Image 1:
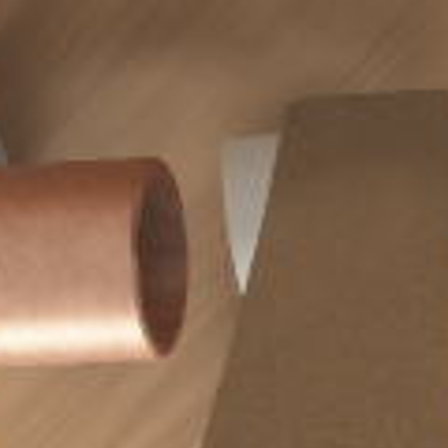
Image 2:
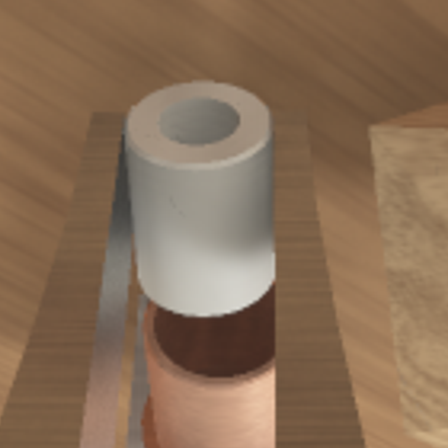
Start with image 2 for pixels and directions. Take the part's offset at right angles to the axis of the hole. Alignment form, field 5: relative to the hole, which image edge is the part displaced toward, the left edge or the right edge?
Left edge
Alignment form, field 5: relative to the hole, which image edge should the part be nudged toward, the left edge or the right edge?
Right edge
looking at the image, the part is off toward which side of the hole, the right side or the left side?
the left side
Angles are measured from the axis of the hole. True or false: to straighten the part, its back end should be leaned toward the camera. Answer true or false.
true
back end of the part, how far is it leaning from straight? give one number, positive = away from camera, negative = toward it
+8°
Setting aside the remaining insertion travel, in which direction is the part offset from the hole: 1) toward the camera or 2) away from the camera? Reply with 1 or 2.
2
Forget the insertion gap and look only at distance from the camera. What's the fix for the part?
Move it toward the camera.
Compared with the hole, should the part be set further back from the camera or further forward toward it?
Further forward
